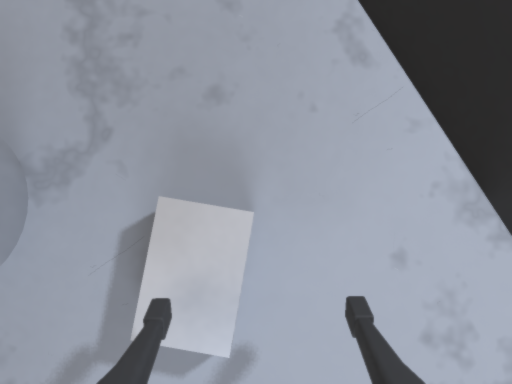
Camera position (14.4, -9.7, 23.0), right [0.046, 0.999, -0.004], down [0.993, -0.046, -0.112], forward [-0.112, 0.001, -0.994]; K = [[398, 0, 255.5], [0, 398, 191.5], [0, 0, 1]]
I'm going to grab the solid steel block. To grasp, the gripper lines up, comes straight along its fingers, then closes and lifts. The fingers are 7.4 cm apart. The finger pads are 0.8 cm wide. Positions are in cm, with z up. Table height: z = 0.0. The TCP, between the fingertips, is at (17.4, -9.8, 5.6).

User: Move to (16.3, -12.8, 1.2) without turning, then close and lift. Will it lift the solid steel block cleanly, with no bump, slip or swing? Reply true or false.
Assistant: true

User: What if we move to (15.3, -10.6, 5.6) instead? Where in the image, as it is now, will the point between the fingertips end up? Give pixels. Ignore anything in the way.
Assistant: (238, 259)
